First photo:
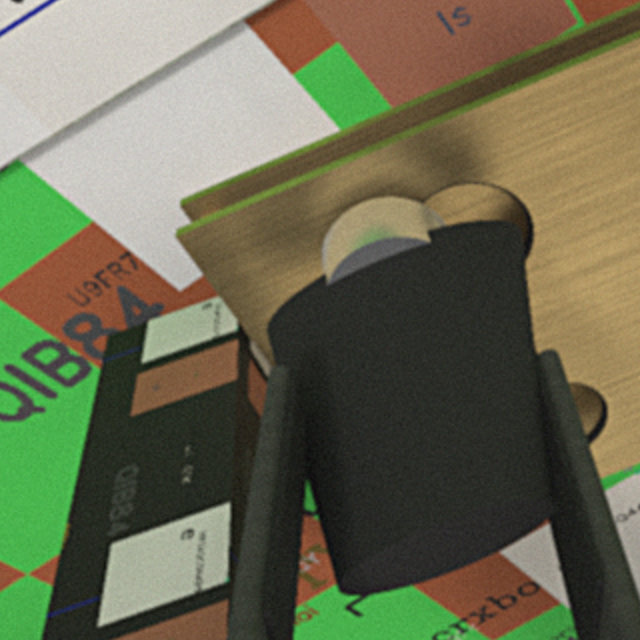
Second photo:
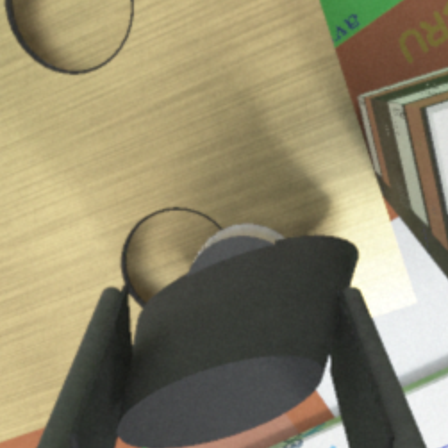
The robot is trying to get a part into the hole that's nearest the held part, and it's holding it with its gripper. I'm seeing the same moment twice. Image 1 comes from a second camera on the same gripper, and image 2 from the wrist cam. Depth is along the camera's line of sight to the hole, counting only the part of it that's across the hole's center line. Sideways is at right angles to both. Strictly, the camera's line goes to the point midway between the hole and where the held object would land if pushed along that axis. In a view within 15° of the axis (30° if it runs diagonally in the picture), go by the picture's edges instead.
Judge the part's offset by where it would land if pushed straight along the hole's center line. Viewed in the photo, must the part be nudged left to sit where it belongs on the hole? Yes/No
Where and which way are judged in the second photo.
Yes
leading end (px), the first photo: (387, 250)
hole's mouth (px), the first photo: (467, 242)
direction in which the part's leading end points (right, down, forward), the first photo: [-0.21, -0.59, 0.78]
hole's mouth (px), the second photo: (178, 266)
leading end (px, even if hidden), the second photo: (247, 278)
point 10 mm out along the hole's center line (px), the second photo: (171, 279)
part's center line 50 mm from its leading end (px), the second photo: (225, 371)
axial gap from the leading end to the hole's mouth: 2.4 mm
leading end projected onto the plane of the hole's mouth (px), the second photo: (248, 275)
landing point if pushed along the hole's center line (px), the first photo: (386, 242)
